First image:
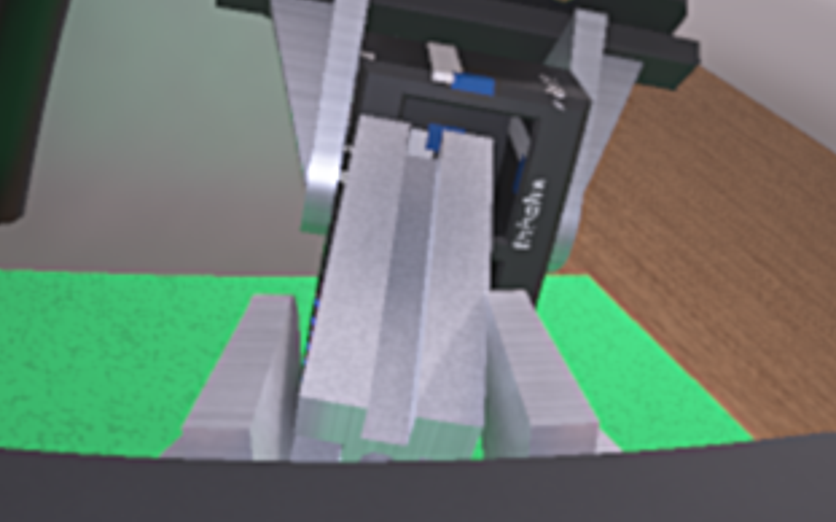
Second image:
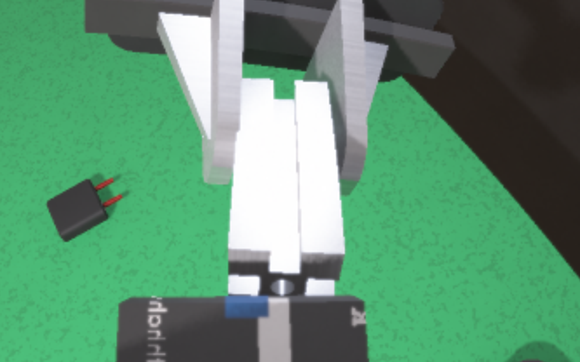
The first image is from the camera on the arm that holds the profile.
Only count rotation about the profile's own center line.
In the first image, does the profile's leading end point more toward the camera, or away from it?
away
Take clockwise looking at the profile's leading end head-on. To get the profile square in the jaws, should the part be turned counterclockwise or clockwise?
clockwise
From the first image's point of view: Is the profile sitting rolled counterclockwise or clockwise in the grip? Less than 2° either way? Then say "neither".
clockwise
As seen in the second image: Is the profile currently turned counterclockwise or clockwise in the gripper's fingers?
counterclockwise
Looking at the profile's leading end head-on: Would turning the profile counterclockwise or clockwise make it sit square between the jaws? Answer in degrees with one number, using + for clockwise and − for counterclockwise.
+9
